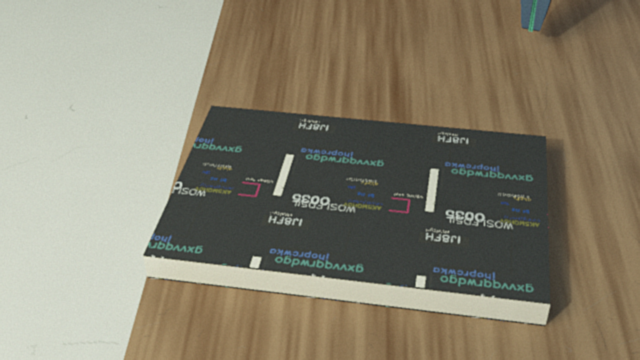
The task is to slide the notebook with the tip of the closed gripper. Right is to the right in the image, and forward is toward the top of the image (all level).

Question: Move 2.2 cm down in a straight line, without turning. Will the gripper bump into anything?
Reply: Yes.
